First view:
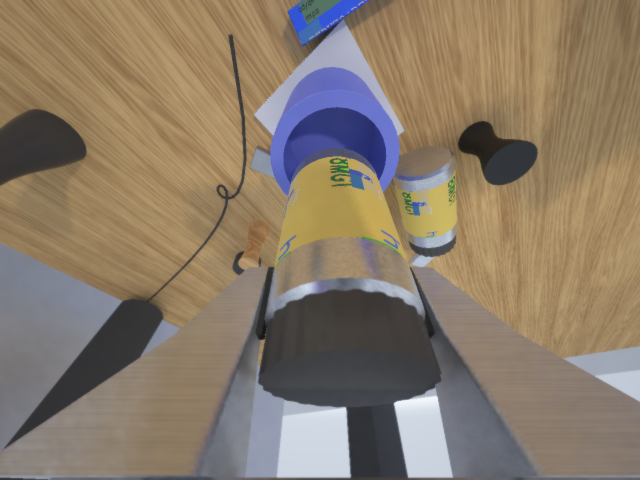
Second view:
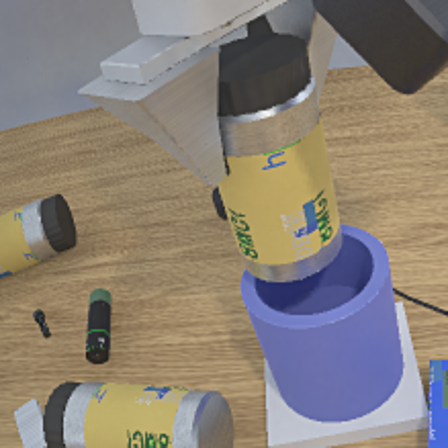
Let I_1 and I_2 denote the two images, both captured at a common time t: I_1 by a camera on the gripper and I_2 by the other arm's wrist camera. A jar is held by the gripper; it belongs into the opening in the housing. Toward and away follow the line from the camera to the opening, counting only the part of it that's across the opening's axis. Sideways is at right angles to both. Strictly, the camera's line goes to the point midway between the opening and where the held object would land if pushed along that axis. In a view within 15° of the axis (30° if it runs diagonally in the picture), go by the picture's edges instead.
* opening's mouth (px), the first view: (334, 164)
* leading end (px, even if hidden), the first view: (333, 188)
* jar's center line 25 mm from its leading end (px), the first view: (336, 220)
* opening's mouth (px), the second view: (313, 270)
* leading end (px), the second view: (292, 249)
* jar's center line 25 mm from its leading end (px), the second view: (280, 200)
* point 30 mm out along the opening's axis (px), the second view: (299, 211)
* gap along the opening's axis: 8.1 mm
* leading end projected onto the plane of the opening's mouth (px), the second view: (296, 264)
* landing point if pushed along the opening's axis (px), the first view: (333, 180)
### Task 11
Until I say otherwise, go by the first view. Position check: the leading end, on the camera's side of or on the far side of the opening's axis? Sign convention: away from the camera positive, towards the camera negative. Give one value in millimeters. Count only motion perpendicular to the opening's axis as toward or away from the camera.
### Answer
8.8
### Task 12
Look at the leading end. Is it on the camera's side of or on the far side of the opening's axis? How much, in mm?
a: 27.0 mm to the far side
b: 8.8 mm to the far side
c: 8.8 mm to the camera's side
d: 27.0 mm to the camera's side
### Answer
b
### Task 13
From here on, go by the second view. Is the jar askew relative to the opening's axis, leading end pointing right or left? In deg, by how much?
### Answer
0°
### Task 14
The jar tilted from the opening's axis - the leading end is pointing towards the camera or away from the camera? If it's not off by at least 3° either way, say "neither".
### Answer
neither
